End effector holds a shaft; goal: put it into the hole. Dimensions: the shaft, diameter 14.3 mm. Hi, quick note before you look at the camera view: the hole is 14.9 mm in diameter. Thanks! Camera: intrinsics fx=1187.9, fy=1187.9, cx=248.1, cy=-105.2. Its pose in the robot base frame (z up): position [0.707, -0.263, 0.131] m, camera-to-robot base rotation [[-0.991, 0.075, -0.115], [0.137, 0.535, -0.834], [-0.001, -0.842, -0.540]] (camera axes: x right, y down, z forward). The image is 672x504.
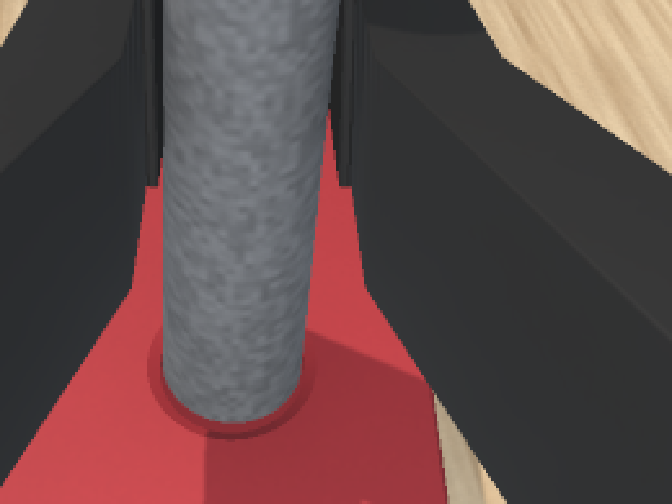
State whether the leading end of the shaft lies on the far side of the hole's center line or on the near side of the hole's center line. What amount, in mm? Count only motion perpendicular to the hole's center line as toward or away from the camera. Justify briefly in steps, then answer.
Bottom at (232, 359), hole at (232, 361)
Gap along the axis ≈ 0.4 mm
Pushed straight in, it lands at (232, 361)
Its miss has a component of 0.1 px to the near side
Scale that way ≈ 8.49 px/mm
Offset = 0.1 / 8.49 = 0.0 mm
Answer: 0.0 mm
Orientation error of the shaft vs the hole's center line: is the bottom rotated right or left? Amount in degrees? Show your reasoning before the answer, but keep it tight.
Bottom at (232, 359)
30 mm back along its center line: (243, 146)
If it were straight, that would be at (229, 145)
The difference has a component of 14.0 px right
At about 11.29 px/mm, that's 14.0 / 11.29 = 1.2 mm
Its rear end leans asin(1.2 / 30) = 2° that way, so its bottom points left
Answer: 2 deg left
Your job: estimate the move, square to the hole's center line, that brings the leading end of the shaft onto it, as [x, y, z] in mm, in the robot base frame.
[0.0, 0.0, 0.0]
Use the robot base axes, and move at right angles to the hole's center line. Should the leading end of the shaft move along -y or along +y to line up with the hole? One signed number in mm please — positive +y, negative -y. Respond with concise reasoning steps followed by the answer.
Move right ≈ 0.0 mm, along [-0.99, 0.11, 0.00]
Move to the far side ≈ 0.0 mm, along [-0.11, -0.99, 0.00]
y: 0.0 × 0.11 + 0.0 × -0.99 = 0.0 mm
Answer: 0.0
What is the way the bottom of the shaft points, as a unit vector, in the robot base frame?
[0.04, -0.01, -1.00]
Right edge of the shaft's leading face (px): (301, 359)
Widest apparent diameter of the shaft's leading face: 139 px
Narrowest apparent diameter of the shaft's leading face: 121 px
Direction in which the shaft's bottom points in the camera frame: [-0.04, 0.84, 0.54]
